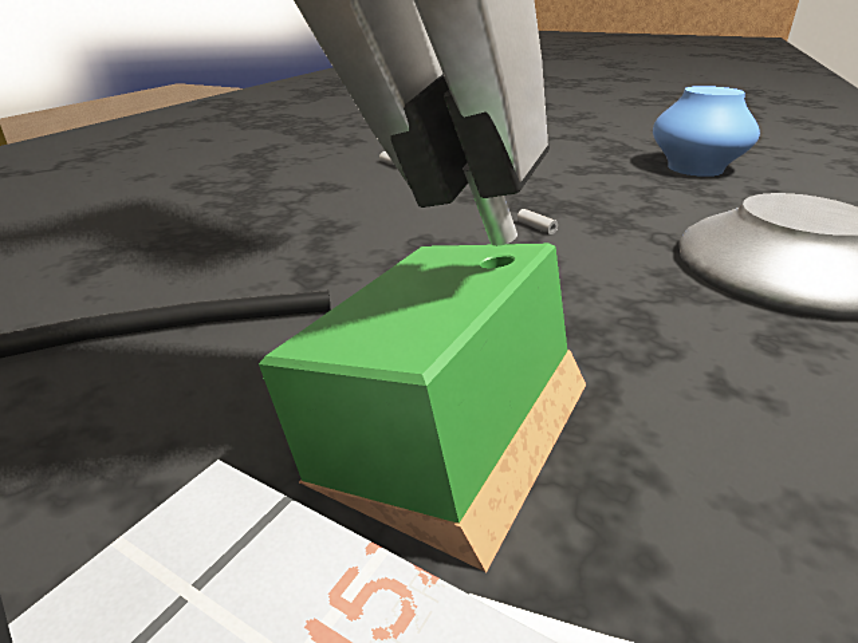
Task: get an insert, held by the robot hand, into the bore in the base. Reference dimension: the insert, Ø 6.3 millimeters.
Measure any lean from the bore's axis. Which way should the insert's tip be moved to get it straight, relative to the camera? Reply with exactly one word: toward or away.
toward
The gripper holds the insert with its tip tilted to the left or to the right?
The tip is tilted to the right.
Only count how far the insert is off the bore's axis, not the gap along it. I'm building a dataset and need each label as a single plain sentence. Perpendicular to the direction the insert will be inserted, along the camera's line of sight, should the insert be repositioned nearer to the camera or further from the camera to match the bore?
It should be repositioned further from the camera.
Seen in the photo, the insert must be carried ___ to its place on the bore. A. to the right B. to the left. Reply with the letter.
B
